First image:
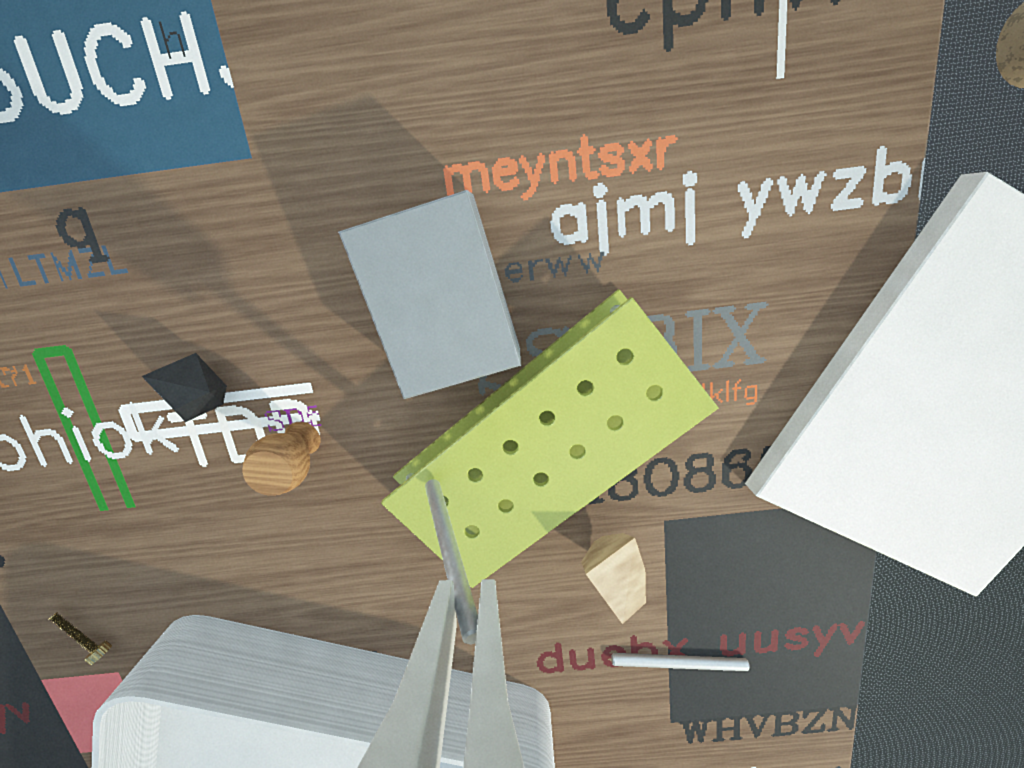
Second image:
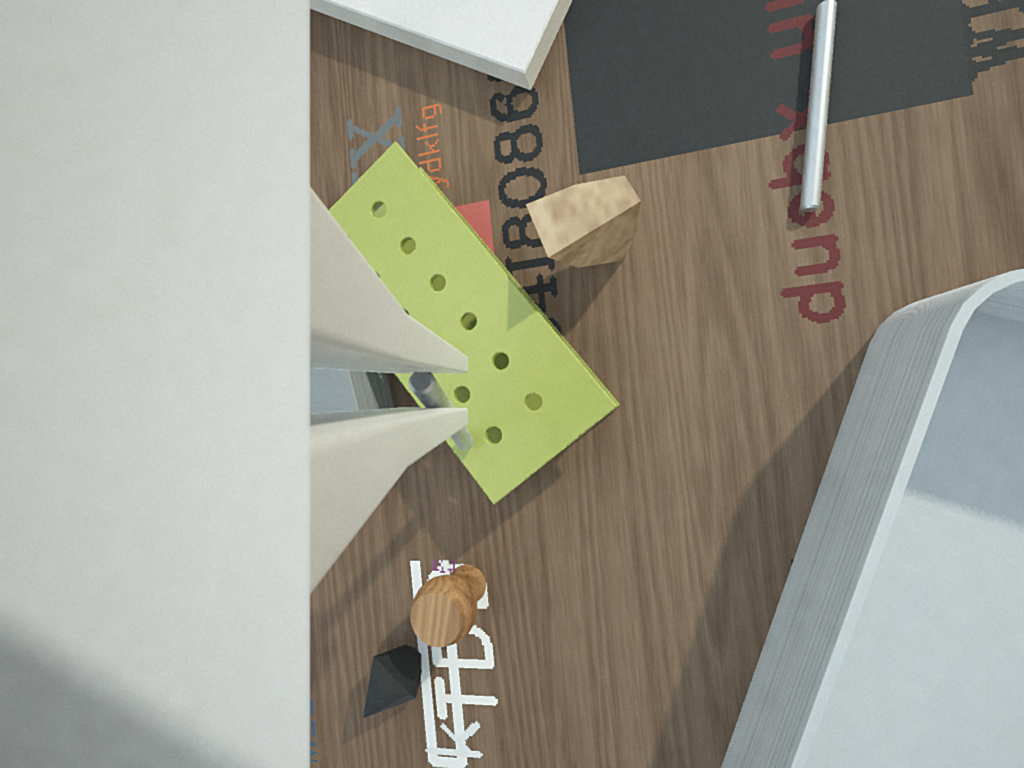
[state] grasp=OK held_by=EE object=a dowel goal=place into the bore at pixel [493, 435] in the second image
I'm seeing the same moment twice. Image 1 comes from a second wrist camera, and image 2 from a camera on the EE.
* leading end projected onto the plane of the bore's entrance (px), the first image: (432,481)

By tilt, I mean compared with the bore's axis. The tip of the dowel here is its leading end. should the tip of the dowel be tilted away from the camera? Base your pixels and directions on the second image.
no

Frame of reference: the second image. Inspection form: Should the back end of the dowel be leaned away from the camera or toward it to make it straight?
The back end should be leaned 16° away from the camera.

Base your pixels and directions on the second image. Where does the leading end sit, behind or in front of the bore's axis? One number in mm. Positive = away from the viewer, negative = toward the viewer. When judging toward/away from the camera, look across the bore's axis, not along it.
+8.7

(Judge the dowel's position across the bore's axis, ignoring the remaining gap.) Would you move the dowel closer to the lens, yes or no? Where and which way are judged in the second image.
Yes
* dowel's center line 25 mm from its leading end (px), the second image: (452,424)

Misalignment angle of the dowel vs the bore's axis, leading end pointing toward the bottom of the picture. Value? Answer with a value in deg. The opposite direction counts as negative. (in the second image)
+13

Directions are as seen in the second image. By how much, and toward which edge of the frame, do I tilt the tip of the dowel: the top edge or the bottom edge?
13° toward the top edge
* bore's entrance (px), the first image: (440,502)
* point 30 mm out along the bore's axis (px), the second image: (460,445)
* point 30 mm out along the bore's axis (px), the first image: (427,553)
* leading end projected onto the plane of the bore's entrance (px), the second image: (467,442)
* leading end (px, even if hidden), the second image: (465,442)
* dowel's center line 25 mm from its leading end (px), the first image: (445,534)
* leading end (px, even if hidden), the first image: (432,484)

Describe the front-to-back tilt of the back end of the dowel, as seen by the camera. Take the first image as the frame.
Leaning away from the camera

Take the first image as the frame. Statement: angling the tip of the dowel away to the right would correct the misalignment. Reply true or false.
true

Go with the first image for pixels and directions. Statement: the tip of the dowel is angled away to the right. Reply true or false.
false
